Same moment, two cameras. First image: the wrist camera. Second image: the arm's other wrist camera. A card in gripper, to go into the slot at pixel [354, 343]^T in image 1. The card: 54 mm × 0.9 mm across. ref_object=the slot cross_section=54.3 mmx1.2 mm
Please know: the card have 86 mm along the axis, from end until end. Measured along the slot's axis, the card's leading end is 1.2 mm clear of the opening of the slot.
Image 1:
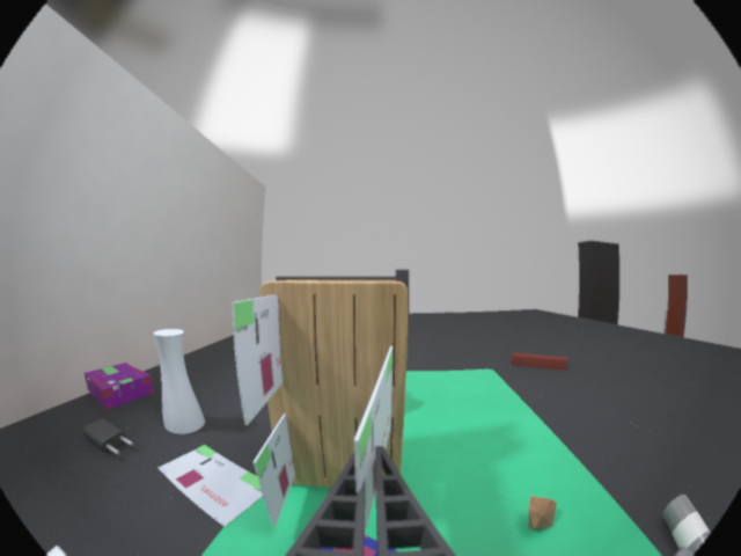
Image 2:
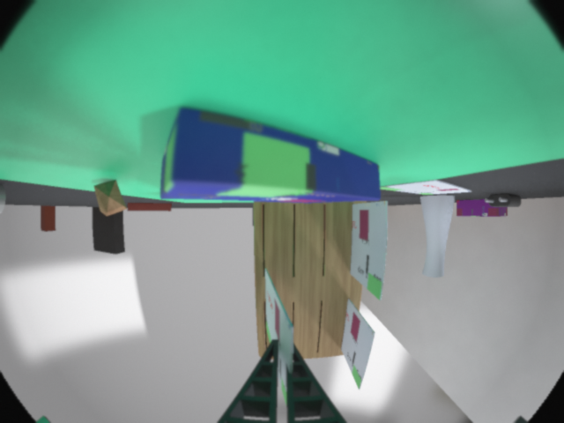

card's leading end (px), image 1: (390, 389)
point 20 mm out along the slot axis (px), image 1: (352, 353)
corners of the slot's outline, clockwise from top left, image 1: (353, 297), (355, 297), (356, 385), (354, 385)
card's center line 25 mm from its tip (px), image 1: (385, 411)
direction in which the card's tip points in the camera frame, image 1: [0.18, -0.04, 0.98]
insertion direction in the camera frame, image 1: [0.00, 0.00, 1.00]
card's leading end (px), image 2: (266, 301)
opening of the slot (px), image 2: (292, 330)
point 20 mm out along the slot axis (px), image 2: (294, 344)
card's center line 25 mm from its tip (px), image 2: (270, 315)
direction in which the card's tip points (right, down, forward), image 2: [-0.18, 0.04, 0.98]
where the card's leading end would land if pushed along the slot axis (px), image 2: (266, 300)
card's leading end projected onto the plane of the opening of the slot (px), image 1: (390, 388)
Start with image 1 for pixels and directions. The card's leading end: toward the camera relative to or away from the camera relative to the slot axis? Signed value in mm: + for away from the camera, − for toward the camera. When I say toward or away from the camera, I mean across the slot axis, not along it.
28.6
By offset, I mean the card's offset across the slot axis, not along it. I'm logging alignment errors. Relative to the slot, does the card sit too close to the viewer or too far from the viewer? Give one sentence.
It sits too far from the viewer.
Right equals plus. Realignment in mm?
-20.0 mm
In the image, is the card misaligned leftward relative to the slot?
No
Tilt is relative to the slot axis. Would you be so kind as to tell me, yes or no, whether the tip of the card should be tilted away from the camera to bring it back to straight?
Yes
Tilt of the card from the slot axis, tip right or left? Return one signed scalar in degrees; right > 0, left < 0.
10
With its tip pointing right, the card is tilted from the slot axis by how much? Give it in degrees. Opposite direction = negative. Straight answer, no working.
10
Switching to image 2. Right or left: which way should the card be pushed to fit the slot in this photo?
It should be pushed to the right.
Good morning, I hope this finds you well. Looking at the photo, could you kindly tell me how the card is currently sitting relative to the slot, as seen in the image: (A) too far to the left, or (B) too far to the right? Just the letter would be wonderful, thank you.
A
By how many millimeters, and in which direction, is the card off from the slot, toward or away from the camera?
27.7 mm toward the camera
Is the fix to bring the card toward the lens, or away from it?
Away from the lens, 27.7 mm.
